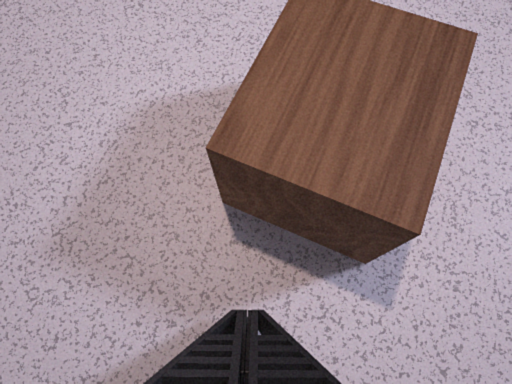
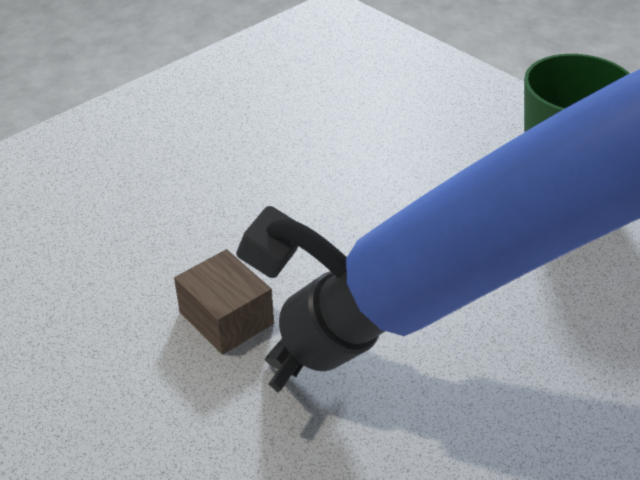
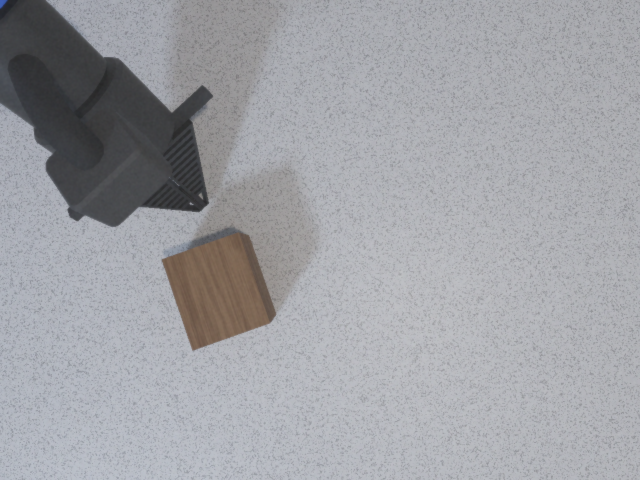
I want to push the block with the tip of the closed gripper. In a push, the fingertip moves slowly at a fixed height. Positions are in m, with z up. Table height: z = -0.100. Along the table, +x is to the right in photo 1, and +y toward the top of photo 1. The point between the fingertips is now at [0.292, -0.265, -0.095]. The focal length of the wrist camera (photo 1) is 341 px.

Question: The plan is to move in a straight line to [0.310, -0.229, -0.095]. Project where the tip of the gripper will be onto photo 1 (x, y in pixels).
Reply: [304, 196]

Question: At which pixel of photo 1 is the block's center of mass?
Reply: [334, 128]

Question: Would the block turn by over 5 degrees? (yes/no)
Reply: no

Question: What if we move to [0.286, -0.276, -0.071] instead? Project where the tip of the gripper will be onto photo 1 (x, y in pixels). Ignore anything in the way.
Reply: [212, 377]

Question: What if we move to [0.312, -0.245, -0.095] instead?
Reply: [314, 246]

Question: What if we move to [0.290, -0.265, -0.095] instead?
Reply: [240, 319]
